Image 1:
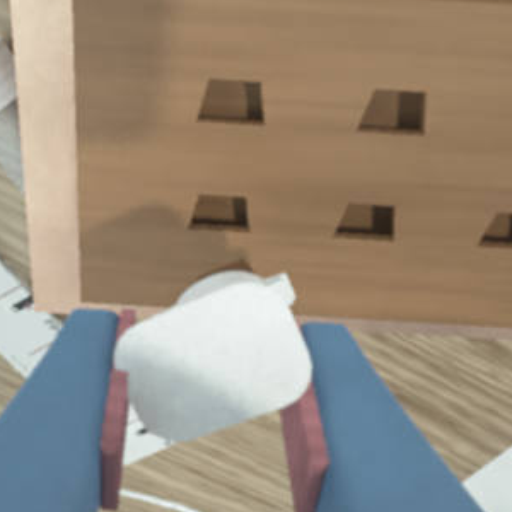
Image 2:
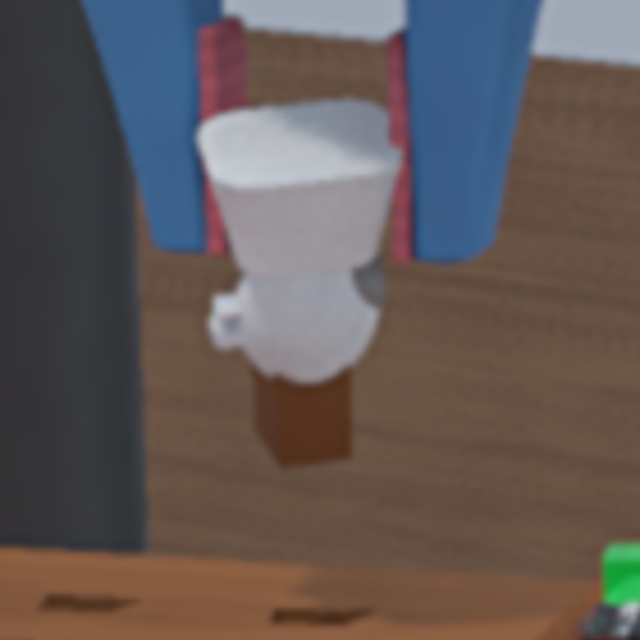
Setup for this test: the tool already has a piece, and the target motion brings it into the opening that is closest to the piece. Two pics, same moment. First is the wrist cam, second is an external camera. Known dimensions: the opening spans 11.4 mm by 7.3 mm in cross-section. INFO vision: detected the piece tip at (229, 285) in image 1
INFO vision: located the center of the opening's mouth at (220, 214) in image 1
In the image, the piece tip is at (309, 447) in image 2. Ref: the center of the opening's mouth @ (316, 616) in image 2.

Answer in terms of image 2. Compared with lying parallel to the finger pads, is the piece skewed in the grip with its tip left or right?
left
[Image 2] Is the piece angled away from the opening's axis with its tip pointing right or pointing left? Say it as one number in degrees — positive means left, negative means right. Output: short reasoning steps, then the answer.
Tip at (309, 447)
30 mm back along its center line: (302, 209)
If it were straight, that would be at (300, 167)
The difference has a component of 0.8 px right
At about 9.53 px/mm, that's 0.8 / 9.53 = 0.1 mm
Its back end leans asin(0.1 / 30) = 0° that way
So: 0
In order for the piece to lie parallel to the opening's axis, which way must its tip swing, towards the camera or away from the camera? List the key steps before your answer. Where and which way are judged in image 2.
If it were straight, the piece would be seen about 78° from end-on
It's seen about 55° from end-on
Its back end leans 78 - 55 = 23° towards the camera, so its tip points away from the camera
So: towards
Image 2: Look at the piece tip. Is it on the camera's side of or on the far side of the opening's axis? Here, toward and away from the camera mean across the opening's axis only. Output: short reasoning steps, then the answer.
Image 2: tip at (309, 447), opening at (316, 616)
Image 1: tip at (229, 285), opening at (220, 214)
Let g be the gap along the axis, d the offset away from image 2's camera, and s the offset to the right in image 2
s ≈ -0.1 mm
In image 2 it looks 18.1 mm out along the axis: 0.97 g + 0.24 d = 18.1
In image 1 it looks 11.7 mm out along the axis: 0.5 g + 0.85 d + 0.16 s = 11.7
Solving: g = 17.8 mm, d = 3.3 mm
So: far side
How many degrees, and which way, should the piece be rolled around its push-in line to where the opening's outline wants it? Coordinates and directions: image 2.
30° clockwise.
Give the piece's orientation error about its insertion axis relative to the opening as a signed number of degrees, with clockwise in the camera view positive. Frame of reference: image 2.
-30°
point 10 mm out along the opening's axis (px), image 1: (222, 243)
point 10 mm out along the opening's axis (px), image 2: (313, 525)
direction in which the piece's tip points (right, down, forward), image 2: [-0.02, 0.75, 0.66]
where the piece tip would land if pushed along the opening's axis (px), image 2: (314, 608)
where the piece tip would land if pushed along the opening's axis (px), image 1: (225, 229)
